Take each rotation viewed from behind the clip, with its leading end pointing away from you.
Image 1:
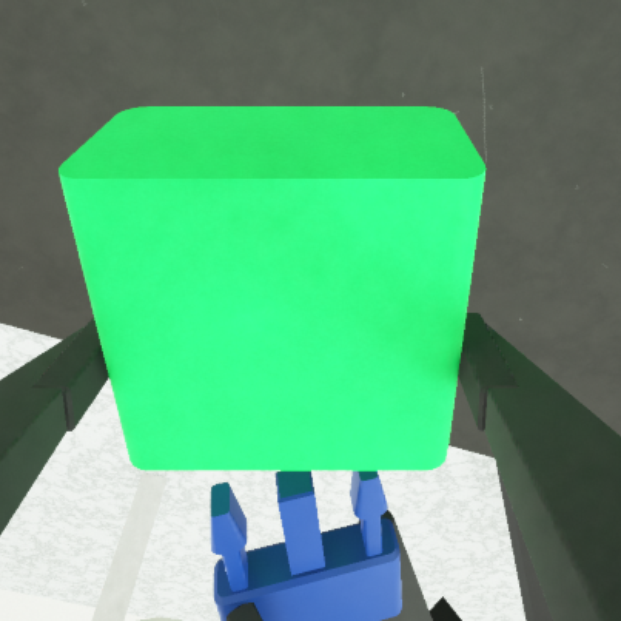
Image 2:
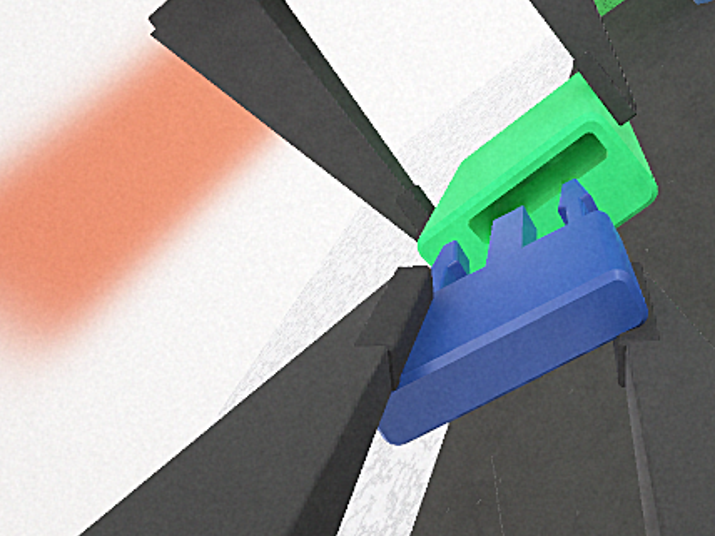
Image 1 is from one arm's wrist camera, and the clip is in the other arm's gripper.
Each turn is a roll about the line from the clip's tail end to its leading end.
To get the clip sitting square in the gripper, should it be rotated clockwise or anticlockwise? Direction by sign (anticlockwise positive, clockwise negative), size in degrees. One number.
-26
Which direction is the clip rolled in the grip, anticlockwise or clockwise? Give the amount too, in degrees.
26° anticlockwise
